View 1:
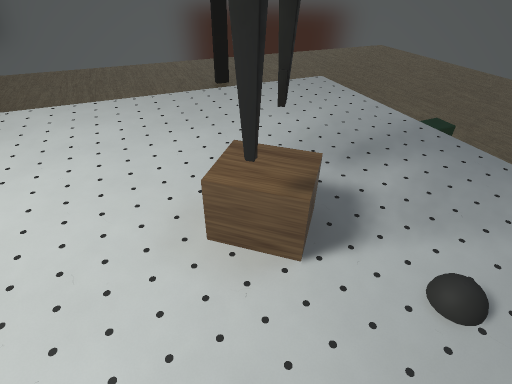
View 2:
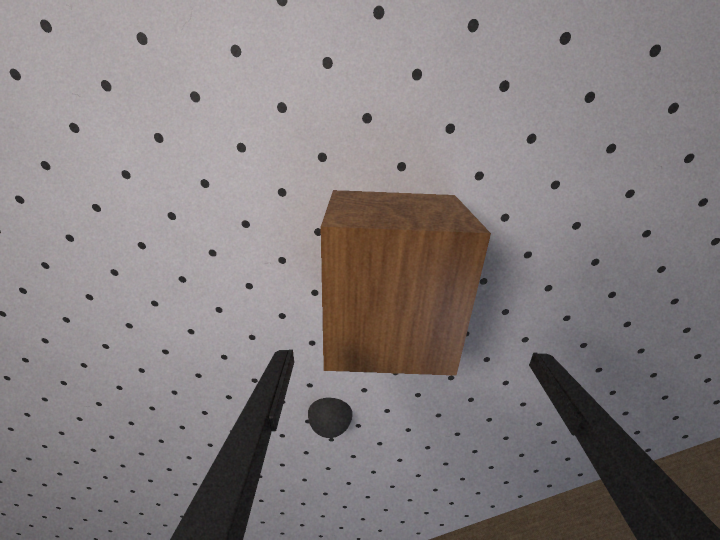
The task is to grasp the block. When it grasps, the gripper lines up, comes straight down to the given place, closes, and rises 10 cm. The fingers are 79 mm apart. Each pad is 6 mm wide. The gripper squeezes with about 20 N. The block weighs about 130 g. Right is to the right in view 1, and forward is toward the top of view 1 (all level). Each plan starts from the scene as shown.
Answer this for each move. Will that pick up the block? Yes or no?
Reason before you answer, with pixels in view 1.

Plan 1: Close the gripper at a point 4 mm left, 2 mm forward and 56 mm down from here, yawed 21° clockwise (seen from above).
Open fingertips: (226, 224) and (287, 173)
Their height above the table: 23 mm
Way in: clear.
The fingers overlap it by 29 mm from their tips.
Width at the pads: 65 mm
Once gripped, the pads press on it about 20° from head-on.
Weight: about 130 g
Center of mass: (265, 196), 5 mm horizontally from the middle of where it's gripped
The pads can hold that.
Answer: Yes

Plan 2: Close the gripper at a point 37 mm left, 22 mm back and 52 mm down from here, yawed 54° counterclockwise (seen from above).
Open fingertips: (184, 185) and (248, 244)
Their height above the table: 27 mm
Way in: clear.
The fingers overlap it by 25 mm from their tips.
They meet a corner or a slope.
That's too steep for friction to hold.
Answer: No

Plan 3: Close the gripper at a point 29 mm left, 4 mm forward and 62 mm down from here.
Open fingertips: (207, 235) and (242, 174)
Their height above the table: 16 mm
Way in: clear.
The fingers overlap it by 36 mm from their tips.
Width at the pads: 60 mm
Once gripped, the pads press on it head-on.
Weight: about 130 g
Center of mass: (265, 196), 29 mm horizontally from the middle of where it's gripped
The pads can hold that.
Answer: Yes

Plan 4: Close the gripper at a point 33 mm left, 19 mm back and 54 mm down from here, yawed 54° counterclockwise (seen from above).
Open fingertips: (190, 185) and (254, 244)
Their height above the table: 25 mm
Way in: clear.
The fingers overlap it by 27 mm from their tips.
They meet a corner or a slope.
That's too steep for friction to hold.
Answer: No

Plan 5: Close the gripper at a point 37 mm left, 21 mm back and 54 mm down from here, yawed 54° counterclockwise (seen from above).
Open fingertips: (184, 186) and (247, 245)
Their height above the table: 25 mm
Way in: clear.
The fingers overlap it by 27 mm from their tips.
They meet a corner or a slope.
That's too steep for friction to hold.
Answer: No

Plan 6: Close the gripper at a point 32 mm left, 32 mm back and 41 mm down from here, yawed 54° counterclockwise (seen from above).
Open fingertips: (186, 180) and (256, 243)
Their height above the table: 38 mm
Way in: clear.
The fingers overlap it by 14 mm from their tips.
They meet a corner or a slope.
That's too steep for friction to hold.
Answer: No
